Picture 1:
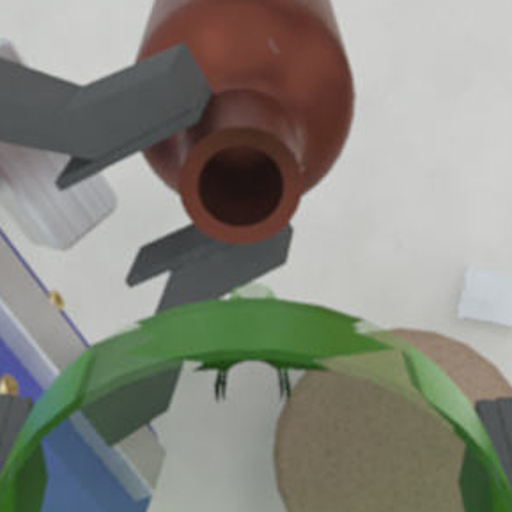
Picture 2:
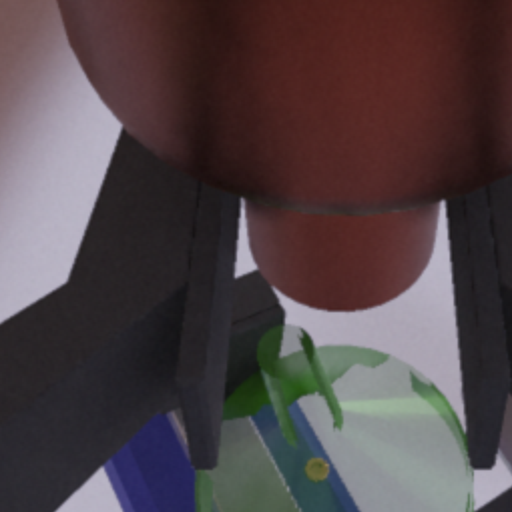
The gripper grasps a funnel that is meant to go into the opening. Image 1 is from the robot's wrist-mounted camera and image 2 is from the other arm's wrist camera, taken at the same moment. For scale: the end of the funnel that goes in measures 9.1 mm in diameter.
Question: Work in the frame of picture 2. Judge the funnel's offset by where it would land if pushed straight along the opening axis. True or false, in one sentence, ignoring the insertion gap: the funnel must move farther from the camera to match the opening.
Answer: True, it must move farther from the camera.
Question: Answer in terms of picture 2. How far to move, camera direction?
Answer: 1.4 mm away from the camera.
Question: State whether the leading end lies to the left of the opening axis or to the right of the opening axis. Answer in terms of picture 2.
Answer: left
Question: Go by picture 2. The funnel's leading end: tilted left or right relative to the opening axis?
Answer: left
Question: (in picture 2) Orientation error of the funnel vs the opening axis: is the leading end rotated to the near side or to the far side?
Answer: near side
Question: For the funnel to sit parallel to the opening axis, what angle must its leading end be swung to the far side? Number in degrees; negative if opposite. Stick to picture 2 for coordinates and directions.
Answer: 2.8
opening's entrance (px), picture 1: (240, 187)
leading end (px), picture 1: (253, 306)
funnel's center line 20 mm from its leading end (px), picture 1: (252, 368)
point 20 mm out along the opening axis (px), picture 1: (240, 242)
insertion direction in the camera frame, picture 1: [0.02, -0.57, 0.82]
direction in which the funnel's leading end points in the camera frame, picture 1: [0.03, -0.46, 0.89]
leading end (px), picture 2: (285, 351)
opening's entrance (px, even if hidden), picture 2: (341, 227)
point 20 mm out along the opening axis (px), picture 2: (340, 315)
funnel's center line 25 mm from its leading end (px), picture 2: (311, 418)
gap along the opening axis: 26.5 mm
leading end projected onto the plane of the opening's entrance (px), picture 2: (277, 240)
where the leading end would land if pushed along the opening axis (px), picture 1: (252, 225)
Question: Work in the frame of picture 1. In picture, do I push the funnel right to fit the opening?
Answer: No
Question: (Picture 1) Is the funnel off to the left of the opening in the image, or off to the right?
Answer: It's off to the right.
